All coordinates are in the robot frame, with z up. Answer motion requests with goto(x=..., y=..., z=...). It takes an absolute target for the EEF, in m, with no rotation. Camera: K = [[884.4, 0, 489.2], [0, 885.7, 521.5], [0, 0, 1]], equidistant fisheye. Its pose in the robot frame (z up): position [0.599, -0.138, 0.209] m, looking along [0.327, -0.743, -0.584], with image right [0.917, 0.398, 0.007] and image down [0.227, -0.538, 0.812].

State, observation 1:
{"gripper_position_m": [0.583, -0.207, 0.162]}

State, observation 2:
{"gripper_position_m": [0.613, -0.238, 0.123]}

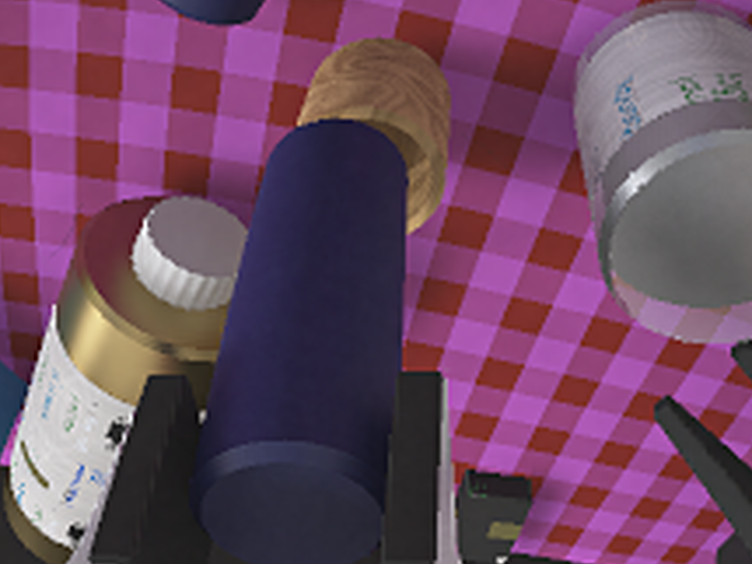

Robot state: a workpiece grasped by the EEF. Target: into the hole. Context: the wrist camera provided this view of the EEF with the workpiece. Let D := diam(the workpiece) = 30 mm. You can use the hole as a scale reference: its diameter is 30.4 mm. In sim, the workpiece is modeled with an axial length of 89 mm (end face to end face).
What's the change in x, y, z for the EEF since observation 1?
[0.030, -0.031, -0.039]
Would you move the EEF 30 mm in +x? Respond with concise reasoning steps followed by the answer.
Now at [0.613, -0.238, 0.123]
Move by [0.030, 0.000, 0.000]
x: 0.613 + 0.030 = 0.643
y: -0.238 + 0.000 = -0.238
z: 0.123 + 0.000 = 0.123
Final answer: goto(x=0.643, y=-0.238, z=0.123)
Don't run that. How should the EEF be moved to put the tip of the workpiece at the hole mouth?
goto(x=0.620, y=-0.243, z=0.112)
